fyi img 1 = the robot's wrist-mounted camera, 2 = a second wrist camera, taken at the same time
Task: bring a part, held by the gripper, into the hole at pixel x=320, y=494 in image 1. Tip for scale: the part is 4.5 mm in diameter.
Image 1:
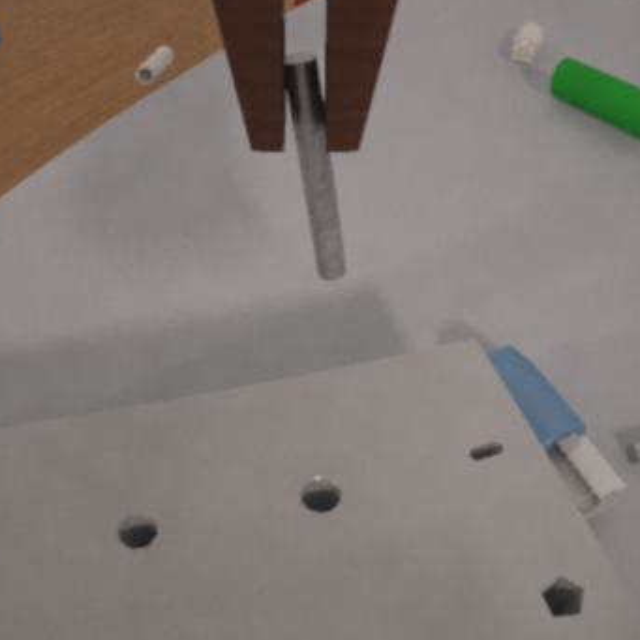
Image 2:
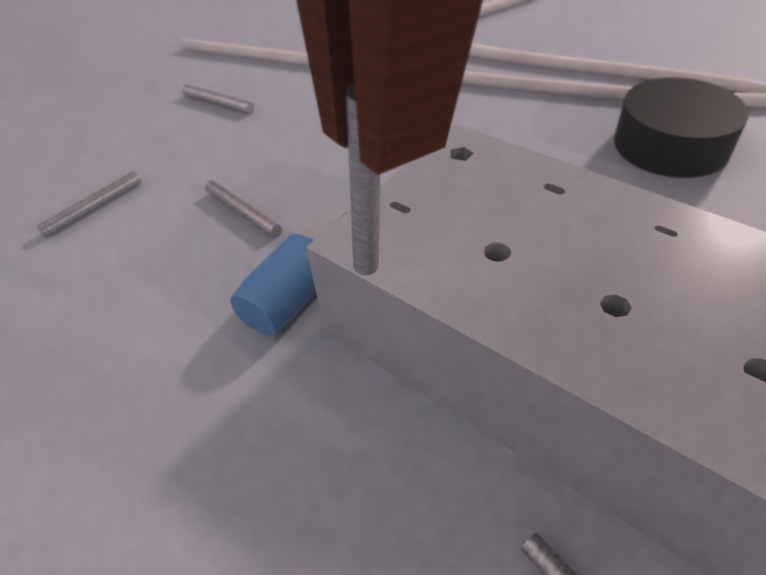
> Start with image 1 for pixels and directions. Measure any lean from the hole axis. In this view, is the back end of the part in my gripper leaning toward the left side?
Yes
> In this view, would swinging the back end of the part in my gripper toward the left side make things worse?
Yes
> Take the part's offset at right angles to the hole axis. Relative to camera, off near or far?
Far
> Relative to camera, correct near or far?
Near
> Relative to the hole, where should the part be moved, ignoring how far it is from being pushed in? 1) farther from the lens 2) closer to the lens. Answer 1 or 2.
2
